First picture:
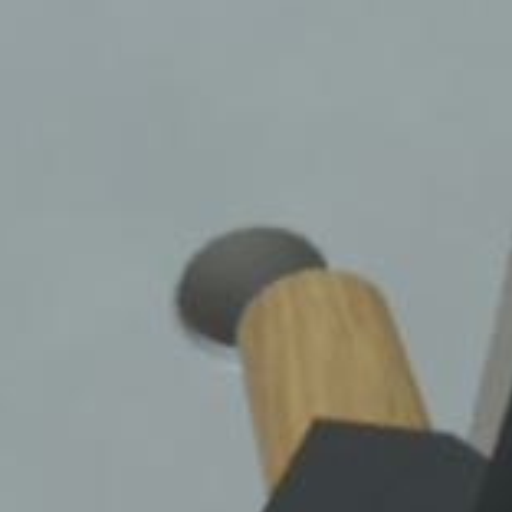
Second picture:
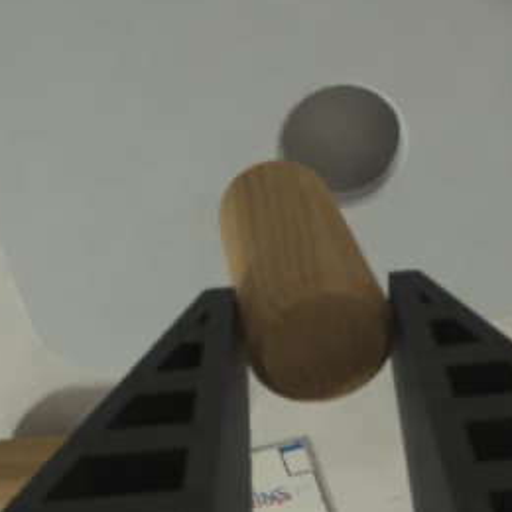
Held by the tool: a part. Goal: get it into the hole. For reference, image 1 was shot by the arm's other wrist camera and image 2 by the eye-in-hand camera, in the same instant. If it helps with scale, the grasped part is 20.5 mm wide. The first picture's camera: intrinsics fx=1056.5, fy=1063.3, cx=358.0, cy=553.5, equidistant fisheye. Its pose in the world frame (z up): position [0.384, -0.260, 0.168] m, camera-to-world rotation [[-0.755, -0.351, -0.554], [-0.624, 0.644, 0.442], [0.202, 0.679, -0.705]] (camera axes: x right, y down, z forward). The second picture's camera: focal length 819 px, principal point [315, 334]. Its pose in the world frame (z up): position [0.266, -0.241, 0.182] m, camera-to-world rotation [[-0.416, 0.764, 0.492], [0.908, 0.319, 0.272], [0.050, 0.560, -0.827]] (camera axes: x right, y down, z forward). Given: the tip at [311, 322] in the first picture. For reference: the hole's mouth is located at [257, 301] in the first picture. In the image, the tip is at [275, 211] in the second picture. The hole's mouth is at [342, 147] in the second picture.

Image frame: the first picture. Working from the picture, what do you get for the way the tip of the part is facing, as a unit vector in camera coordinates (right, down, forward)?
[-0.21, -0.77, 0.60]
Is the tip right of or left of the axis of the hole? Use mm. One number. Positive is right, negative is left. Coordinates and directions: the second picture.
-14
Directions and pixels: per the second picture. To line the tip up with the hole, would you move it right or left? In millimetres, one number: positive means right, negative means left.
+14
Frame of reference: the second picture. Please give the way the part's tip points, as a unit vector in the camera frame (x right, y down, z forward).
[-0.18, -0.52, 0.84]
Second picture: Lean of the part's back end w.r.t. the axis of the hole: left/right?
Right
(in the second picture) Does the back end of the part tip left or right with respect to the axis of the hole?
Right
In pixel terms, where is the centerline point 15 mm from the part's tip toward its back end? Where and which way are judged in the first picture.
[332, 399]
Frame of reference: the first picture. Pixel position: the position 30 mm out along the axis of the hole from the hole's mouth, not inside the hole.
[284, 407]
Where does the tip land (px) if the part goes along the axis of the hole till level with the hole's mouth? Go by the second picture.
[273, 147]
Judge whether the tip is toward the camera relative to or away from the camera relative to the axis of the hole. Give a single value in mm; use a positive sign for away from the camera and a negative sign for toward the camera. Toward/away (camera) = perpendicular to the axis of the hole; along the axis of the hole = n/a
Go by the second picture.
-2
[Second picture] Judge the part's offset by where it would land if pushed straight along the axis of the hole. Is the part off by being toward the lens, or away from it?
Toward the lens, 2 mm.
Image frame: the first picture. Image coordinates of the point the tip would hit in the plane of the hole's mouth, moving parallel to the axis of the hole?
[278, 222]
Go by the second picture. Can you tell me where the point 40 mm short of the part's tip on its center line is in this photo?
[316, 326]
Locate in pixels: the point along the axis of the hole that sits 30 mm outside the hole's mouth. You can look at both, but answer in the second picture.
[356, 209]
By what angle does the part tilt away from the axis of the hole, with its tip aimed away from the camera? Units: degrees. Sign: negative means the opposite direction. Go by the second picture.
+2
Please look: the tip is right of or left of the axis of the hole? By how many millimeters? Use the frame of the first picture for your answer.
Right, 7 mm
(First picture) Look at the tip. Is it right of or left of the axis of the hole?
Right
